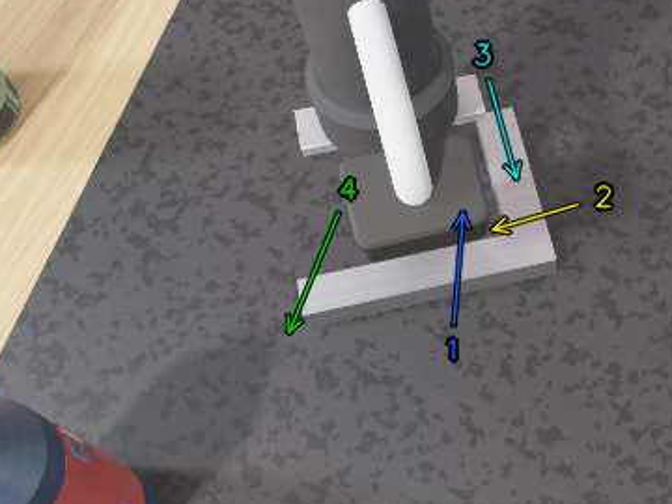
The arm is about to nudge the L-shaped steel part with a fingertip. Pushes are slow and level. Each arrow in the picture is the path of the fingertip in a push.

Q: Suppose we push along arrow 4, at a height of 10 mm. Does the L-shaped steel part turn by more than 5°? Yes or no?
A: Yes

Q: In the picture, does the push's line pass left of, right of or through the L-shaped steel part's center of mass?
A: Left of it

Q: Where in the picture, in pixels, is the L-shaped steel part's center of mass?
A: (460, 238)
